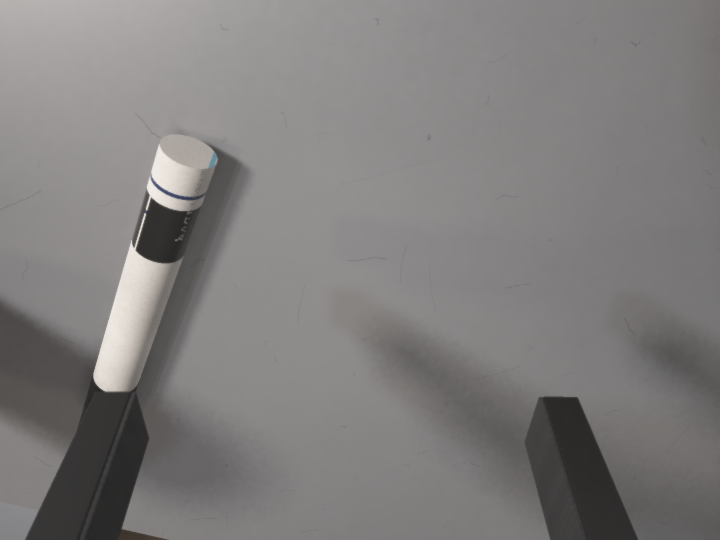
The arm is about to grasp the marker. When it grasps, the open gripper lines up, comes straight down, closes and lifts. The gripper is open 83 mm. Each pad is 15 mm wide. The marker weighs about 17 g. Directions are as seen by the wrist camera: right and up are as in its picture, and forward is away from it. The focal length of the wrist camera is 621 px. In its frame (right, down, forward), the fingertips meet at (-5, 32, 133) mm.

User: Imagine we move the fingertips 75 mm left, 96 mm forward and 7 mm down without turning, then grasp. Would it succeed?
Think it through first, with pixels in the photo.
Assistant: Open fingertips: (30, 373) and (258, 376)
Their height above the table: 7 mm
Way in: clear.
The fingers overlap it by 9 mm from their tips.
Width at the pads: 21 mm
Once gripped, the pads press on it head-on.
Weight: about 17 g
Center of mass: (134, 321), 30 mm horizontally from the middle of where it's gripped
The pads can hold that.
Answer: Yes.

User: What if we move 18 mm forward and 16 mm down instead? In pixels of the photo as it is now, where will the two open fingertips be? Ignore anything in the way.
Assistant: (168, 466) and (511, 469)

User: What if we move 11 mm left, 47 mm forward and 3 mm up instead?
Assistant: (162, 365) and (448, 369)

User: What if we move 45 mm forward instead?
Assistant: (198, 378) and (487, 382)

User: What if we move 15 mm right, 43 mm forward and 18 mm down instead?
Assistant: (249, 442) and (541, 445)

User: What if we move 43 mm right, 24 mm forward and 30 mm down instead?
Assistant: (347, 511) and (673, 513)
